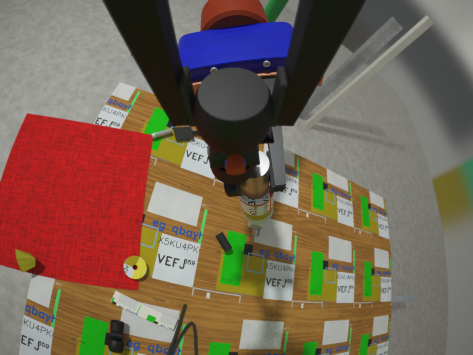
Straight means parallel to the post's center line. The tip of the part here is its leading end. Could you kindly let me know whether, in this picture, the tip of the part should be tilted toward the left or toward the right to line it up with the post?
The tip should be tilted toward the right.
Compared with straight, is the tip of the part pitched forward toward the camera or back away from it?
The tip is pitched back away from the camera.
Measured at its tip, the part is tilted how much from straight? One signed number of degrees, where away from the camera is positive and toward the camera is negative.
+8°
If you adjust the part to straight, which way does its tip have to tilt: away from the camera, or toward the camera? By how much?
Toward the camera, 8 degrees
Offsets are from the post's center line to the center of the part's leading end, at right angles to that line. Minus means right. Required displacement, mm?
-9 mm
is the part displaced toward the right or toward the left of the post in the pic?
toward the left
